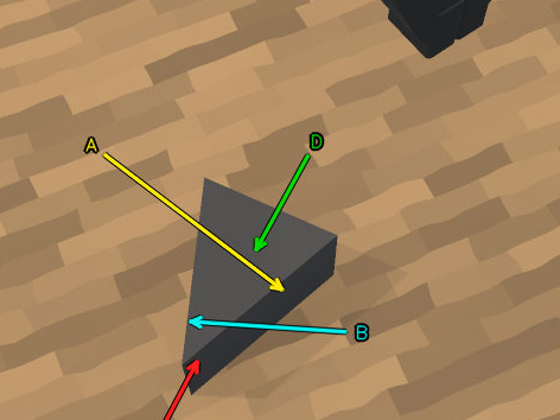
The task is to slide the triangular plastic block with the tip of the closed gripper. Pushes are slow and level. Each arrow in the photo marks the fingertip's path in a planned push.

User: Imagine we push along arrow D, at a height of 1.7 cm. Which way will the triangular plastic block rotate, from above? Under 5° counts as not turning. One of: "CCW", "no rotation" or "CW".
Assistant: no rotation

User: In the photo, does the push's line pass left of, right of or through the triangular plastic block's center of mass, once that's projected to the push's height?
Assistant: Through it

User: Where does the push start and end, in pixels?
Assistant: From [307, 156] to [256, 249]
